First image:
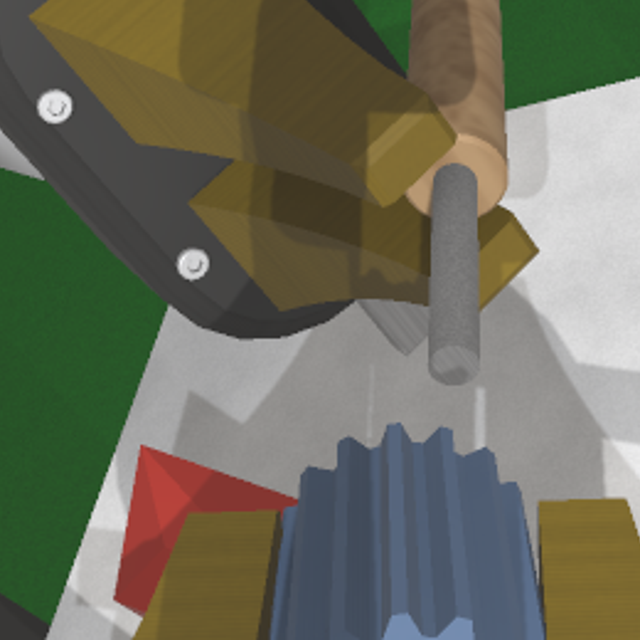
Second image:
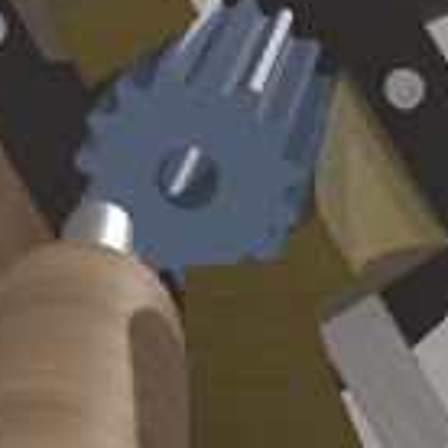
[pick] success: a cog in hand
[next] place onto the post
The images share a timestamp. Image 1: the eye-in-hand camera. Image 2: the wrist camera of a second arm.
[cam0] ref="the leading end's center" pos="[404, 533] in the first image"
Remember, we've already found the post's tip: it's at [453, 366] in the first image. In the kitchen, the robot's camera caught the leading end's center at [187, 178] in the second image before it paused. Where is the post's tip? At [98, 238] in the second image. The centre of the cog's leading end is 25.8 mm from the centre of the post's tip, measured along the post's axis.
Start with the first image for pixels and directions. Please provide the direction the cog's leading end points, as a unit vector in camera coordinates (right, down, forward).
[-0.09, -0.26, 0.96]

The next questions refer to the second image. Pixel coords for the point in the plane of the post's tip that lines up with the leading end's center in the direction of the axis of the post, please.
[189, 240]

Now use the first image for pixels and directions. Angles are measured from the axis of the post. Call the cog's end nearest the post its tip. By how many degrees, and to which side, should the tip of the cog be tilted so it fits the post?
3.0° to the right

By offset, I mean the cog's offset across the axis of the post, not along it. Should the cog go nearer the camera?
No

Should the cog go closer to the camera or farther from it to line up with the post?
Farther

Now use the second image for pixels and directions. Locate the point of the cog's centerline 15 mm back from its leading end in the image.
[215, 120]

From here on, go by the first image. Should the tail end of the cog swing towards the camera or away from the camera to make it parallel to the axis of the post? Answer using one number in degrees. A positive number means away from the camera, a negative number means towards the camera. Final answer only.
15.0

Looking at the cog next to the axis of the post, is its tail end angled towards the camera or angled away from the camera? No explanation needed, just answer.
Towards

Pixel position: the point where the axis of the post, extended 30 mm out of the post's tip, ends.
[452, 622]

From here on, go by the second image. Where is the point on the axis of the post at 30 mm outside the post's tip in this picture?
[112, 167]

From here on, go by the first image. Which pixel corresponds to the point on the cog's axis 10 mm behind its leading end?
[407, 611]

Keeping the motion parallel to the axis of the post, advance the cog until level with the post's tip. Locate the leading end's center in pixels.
[413, 323]

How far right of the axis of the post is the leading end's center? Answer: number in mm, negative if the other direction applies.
-4.0
